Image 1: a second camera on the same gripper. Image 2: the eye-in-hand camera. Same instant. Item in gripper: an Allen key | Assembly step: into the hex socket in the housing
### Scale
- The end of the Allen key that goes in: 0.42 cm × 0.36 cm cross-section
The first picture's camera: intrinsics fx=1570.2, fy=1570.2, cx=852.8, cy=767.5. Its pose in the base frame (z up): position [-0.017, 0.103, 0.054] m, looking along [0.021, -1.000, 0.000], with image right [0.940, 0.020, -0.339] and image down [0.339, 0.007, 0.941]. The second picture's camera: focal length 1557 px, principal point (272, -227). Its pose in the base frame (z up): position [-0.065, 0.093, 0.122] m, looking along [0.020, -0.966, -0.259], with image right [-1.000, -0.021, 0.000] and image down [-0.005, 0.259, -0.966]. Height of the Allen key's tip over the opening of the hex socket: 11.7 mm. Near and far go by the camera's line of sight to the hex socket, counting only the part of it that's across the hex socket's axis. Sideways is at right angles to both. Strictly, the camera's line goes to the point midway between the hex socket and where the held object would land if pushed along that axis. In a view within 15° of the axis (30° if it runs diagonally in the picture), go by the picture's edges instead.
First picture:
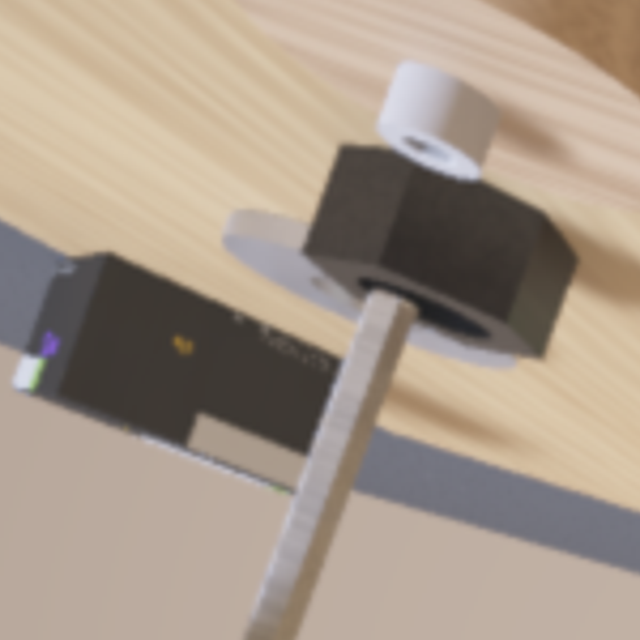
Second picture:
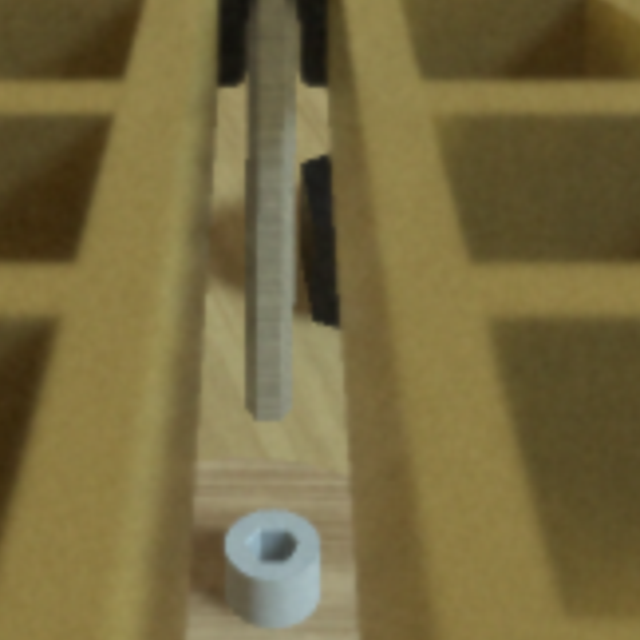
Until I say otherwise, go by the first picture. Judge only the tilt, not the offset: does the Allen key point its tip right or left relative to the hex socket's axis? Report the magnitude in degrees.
0°
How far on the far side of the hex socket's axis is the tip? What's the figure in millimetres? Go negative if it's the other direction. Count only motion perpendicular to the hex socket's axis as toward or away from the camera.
2
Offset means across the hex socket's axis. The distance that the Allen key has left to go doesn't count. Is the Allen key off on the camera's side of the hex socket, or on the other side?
the other side
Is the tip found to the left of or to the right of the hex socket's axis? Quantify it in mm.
1 mm right
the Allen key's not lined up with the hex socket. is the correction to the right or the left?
to the left
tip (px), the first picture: (394, 300)
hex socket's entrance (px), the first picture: (429, 151)
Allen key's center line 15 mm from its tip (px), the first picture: (330, 471)
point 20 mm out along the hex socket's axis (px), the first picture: (344, 386)
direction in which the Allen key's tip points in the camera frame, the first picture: [0.35, -0.94, 0.00]
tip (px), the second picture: (268, 410)
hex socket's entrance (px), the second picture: (272, 543)
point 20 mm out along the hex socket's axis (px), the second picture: (272, 348)
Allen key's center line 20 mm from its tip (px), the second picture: (270, 209)
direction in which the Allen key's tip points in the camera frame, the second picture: [-0.01, 0.97, 0.26]
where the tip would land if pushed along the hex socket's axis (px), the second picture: (268, 521)
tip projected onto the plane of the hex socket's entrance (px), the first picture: (442, 166)
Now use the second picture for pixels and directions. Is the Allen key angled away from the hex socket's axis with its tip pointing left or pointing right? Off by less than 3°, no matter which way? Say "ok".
ok
